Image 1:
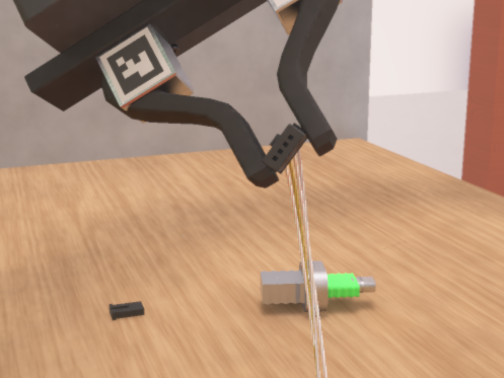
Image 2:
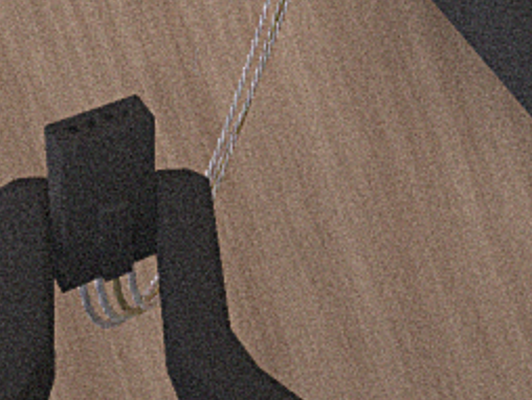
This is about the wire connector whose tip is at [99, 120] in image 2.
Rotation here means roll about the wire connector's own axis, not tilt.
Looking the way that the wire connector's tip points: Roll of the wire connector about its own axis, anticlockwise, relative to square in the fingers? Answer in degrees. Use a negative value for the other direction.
-23.1
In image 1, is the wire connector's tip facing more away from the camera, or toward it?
toward
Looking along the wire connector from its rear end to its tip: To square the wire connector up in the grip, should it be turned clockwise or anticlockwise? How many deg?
anticlockwise, 23.1°
